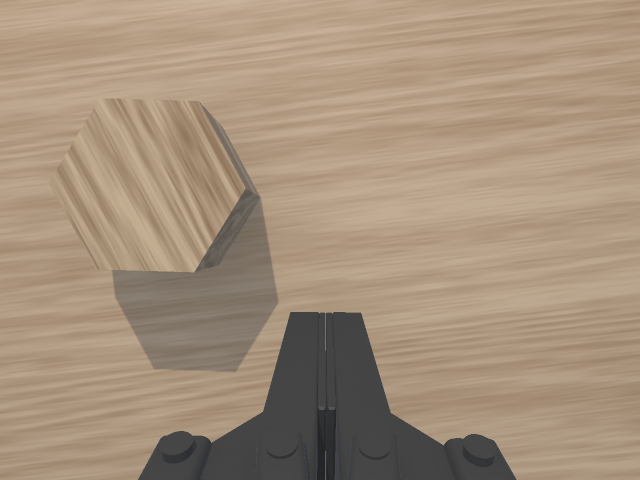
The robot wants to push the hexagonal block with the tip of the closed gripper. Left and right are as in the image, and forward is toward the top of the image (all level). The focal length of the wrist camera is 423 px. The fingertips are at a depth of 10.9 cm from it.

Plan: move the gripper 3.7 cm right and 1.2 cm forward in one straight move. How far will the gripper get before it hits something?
All the way

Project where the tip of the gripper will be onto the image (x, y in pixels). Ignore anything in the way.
(469, 301)

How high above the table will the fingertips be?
1.3 cm
